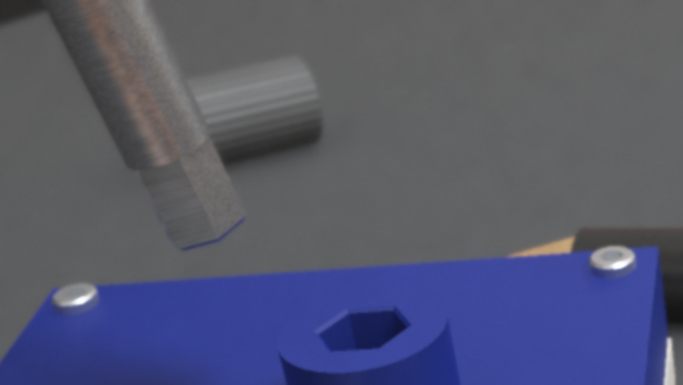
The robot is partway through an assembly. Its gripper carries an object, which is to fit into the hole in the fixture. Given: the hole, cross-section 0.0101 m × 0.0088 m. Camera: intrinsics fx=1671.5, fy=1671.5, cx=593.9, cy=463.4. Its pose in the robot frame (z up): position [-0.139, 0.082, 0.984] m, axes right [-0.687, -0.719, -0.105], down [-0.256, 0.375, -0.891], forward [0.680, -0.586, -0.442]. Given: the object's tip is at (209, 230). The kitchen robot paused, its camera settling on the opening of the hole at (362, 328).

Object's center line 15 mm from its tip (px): (146, 103)
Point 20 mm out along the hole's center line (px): (324, 157)
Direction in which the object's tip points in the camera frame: [0.30, 0.78, 0.56]
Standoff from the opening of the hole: 12.6 mm
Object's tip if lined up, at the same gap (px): (339, 223)
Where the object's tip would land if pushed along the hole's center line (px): (236, 333)
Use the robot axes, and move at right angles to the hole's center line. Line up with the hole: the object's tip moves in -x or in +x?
-x
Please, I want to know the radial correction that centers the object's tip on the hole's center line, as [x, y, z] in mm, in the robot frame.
[-11.3, -8.9, -0.1]
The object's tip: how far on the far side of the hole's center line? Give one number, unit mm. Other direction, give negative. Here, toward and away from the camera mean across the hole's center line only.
5.4
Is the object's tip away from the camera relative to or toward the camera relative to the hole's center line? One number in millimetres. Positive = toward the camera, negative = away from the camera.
-5.4
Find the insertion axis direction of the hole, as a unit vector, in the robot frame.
[0.08, -0.10, -0.99]
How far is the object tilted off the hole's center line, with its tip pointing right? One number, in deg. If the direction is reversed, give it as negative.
10.7
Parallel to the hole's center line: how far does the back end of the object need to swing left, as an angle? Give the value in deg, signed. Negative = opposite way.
-10.7
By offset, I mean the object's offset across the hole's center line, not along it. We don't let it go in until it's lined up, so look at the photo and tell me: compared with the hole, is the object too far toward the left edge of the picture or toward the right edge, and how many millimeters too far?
Toward the left edge, 13.4 mm
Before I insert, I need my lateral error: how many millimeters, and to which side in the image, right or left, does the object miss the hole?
13.4 mm, left
